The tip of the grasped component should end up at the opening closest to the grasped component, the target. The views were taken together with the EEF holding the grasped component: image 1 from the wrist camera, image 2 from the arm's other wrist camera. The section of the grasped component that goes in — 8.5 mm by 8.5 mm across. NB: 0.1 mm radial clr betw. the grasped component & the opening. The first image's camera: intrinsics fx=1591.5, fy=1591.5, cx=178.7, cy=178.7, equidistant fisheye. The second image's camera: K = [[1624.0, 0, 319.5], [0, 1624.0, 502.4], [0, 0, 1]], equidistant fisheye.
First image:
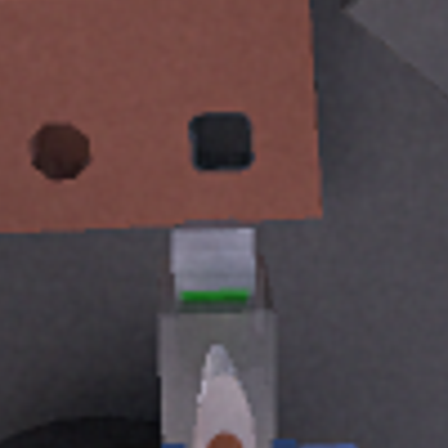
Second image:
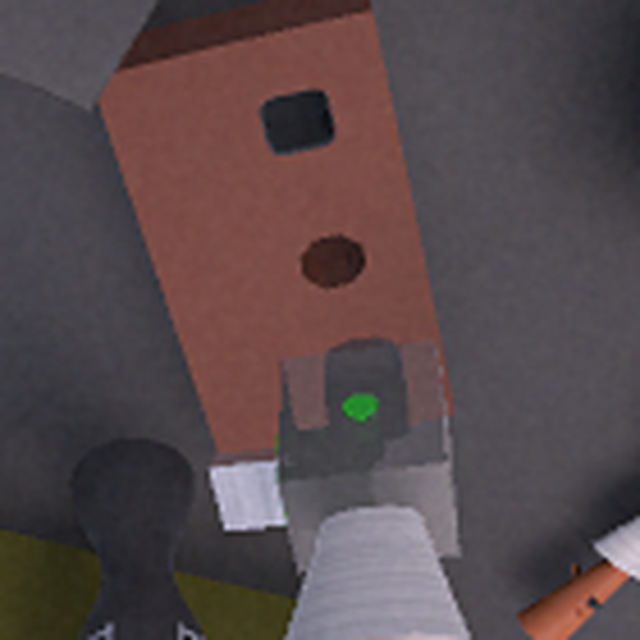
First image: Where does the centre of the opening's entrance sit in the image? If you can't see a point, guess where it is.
[221, 142]
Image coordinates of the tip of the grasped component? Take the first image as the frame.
[210, 301]
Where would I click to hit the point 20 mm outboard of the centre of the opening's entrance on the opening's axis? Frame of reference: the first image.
[214, 190]
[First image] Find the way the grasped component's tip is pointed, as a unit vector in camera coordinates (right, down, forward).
[-0.01, -0.25, 0.97]
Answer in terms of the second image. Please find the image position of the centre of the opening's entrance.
[297, 122]
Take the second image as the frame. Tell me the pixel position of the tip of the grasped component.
[365, 355]
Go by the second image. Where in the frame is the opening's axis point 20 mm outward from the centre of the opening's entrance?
[314, 206]
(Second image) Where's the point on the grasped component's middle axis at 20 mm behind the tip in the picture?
[369, 472]
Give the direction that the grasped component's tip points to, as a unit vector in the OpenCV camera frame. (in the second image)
[0.00, -0.66, 0.75]
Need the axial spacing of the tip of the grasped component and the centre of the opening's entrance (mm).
51.3
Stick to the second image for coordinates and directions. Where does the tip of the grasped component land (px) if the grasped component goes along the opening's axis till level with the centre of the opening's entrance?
[313, 113]
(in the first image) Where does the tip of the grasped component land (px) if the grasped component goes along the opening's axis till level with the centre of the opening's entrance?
[228, 156]
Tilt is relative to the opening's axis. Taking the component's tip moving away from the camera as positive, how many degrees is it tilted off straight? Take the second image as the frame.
5°
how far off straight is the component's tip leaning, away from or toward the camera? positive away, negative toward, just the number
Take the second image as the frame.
+5°
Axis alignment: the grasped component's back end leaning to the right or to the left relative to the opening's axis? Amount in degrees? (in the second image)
6° left
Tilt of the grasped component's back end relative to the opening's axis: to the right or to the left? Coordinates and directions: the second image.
left
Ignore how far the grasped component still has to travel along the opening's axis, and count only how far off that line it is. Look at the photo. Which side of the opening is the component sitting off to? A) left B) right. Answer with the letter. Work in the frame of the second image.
B
